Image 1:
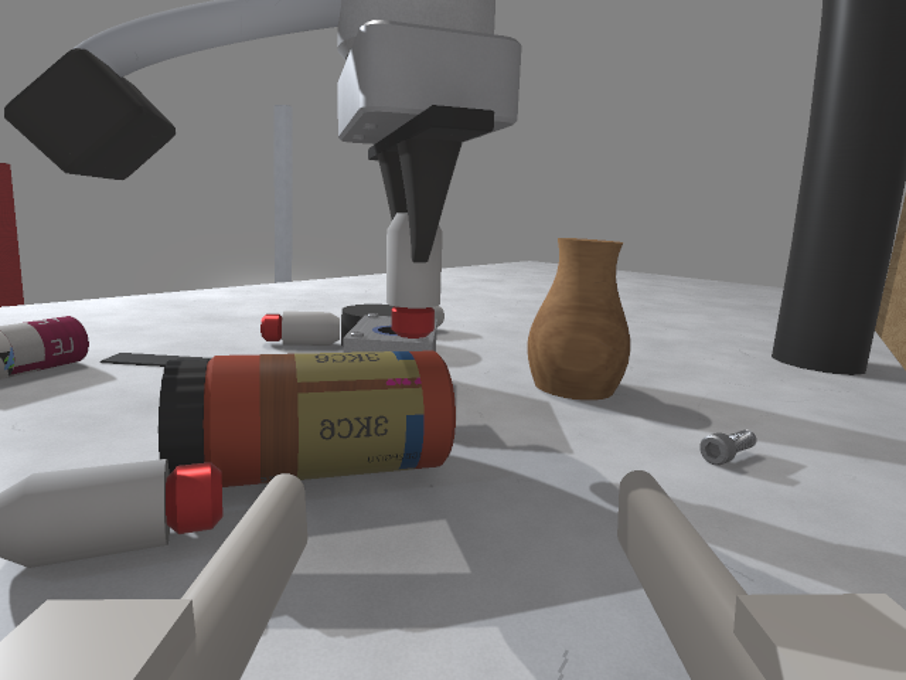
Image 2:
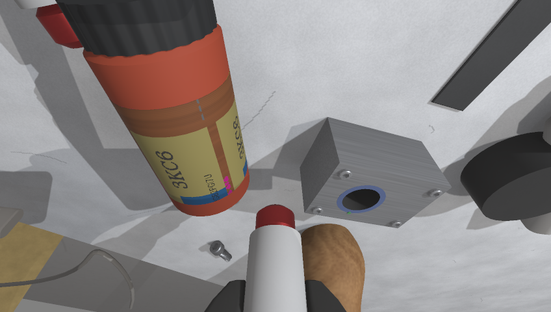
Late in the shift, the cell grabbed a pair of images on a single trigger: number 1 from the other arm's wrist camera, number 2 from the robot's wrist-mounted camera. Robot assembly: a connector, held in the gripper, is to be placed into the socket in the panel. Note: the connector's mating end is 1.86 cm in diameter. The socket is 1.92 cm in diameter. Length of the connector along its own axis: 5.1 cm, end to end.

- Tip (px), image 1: (412,335)
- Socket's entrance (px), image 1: (396,330)
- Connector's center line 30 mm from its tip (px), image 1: (414,265)
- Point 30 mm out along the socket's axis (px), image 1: (398,272)
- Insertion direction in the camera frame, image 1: [-0.06, 0.98, 0.21]
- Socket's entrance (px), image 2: (360,200)
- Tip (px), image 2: (275,212)
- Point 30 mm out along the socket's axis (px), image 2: (378,257)
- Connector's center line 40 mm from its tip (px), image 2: (275,303)
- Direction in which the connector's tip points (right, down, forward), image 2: [0.00, -0.68, 0.73]
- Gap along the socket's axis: 8 mm
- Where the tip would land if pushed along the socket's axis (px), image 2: (275,198)
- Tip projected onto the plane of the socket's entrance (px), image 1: (411,352)

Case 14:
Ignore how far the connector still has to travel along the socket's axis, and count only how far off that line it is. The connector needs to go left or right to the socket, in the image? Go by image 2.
Right

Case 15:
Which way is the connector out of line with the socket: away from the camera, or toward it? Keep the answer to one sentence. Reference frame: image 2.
It is out of line toward the camera.

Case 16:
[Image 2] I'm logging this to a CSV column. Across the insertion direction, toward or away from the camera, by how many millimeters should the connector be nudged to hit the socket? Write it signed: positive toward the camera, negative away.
-11
